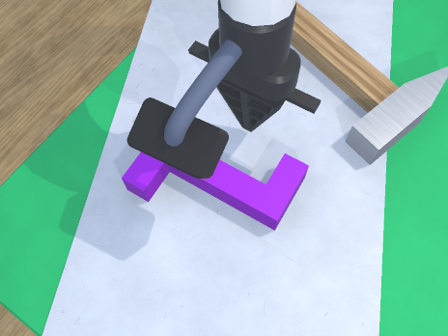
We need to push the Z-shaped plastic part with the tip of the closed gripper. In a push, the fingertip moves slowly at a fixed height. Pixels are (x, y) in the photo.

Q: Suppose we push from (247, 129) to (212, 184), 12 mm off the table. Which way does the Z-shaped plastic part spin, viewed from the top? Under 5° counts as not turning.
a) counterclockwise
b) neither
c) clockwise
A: b
